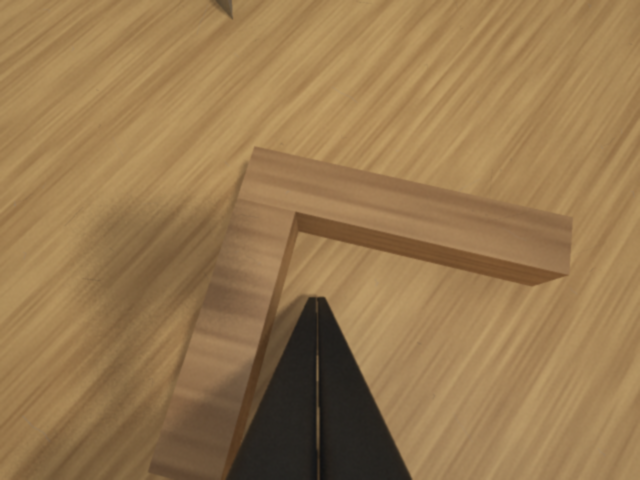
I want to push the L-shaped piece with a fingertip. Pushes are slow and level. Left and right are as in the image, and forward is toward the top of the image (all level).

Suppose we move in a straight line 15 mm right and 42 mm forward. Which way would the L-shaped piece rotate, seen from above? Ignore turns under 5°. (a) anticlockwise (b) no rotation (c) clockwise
b

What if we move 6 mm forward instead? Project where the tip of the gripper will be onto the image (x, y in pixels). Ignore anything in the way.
(317, 288)

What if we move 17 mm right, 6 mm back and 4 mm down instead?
(368, 326)

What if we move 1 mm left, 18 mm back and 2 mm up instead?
(313, 362)

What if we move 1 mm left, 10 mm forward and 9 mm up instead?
(313, 271)

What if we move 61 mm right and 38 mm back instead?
(512, 430)

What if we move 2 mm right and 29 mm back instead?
(321, 399)
